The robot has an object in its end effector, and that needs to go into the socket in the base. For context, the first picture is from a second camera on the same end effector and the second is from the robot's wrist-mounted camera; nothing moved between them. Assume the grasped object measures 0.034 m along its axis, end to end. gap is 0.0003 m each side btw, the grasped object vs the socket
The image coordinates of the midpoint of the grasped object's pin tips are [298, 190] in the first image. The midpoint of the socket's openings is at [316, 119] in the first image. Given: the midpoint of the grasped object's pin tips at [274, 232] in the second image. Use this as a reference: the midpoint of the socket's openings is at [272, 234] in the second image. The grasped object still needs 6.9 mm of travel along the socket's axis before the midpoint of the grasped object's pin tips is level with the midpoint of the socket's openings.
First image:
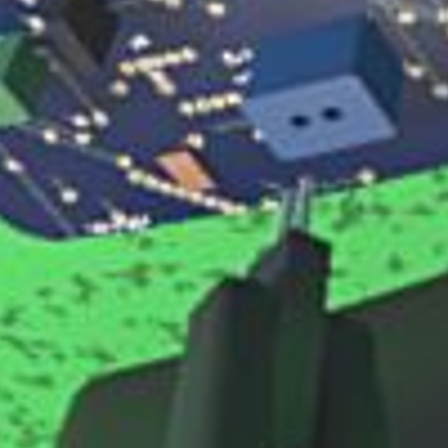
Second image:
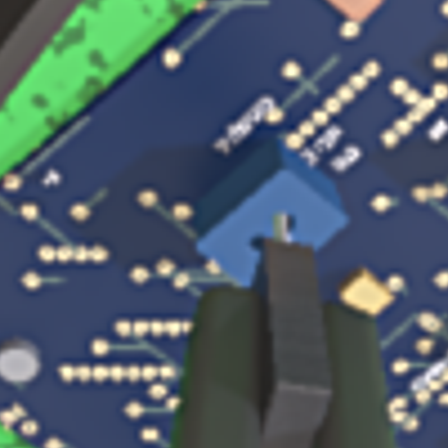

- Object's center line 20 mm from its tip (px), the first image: [277, 345]
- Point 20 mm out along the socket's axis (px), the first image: [280, 270]
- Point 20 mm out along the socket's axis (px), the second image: [294, 321]
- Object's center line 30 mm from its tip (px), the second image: [289, 396]
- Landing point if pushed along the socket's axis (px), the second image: [267, 205]
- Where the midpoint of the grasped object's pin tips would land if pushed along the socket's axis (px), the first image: [310, 141]
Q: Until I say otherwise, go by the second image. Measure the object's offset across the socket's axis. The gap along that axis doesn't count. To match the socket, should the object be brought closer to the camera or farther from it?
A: Farther
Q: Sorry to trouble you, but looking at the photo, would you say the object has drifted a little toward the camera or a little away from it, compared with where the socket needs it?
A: toward
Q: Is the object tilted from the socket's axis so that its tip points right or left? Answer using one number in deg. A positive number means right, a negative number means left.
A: 4
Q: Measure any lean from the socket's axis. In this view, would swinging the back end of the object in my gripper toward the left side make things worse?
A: Yes
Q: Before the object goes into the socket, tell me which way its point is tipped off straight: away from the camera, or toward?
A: Toward
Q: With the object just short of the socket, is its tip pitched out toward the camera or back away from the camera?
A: Out toward the camera
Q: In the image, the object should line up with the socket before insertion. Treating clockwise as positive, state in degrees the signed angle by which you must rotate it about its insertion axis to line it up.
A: +32°
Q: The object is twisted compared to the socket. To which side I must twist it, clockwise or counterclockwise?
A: Clockwise
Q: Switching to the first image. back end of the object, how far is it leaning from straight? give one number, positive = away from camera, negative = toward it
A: -3°
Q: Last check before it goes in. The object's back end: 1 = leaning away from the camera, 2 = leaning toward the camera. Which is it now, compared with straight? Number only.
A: 2
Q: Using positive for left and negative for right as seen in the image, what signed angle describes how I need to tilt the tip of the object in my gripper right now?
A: -4°
